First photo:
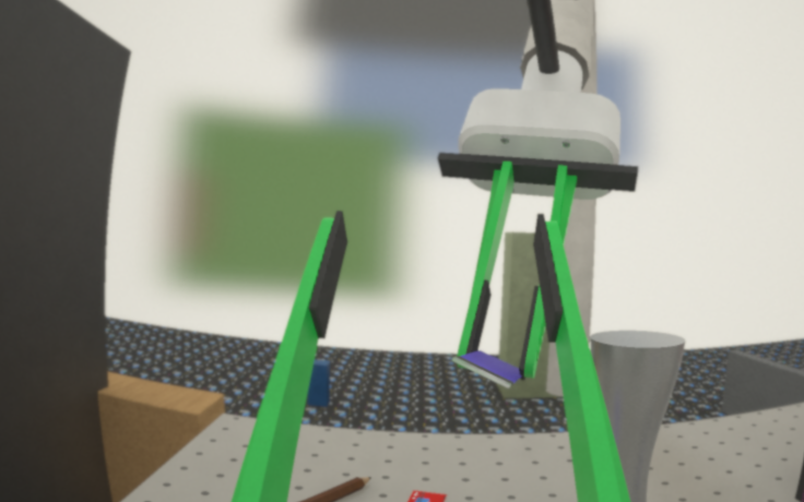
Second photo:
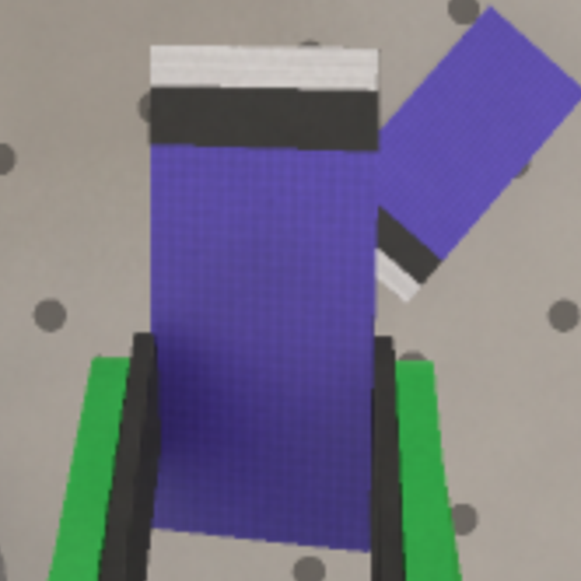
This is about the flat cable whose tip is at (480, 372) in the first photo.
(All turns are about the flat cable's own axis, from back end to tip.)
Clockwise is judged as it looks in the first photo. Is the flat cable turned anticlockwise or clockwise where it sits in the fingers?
Clockwise
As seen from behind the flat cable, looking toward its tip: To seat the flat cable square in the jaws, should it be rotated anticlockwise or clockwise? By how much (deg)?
17° clockwise
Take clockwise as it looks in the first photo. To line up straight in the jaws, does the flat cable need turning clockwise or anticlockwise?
Anticlockwise
